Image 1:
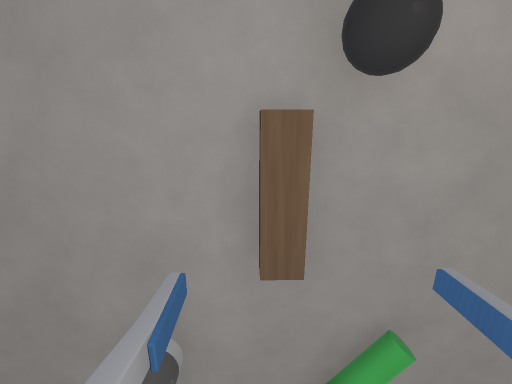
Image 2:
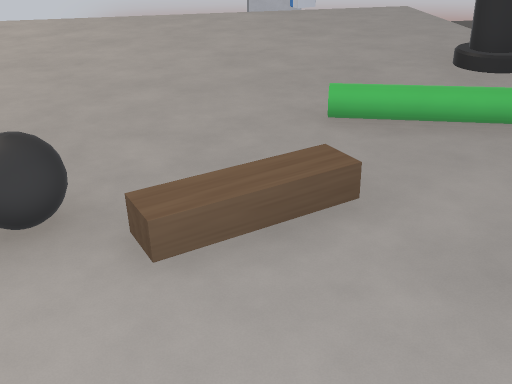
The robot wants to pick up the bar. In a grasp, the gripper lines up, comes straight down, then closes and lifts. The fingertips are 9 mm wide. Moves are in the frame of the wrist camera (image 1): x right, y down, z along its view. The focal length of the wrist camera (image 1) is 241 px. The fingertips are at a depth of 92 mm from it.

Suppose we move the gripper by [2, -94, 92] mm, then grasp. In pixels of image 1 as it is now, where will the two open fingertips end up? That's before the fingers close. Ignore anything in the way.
[223, 112] and [347, 113]

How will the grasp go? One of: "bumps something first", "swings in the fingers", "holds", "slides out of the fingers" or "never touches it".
holds
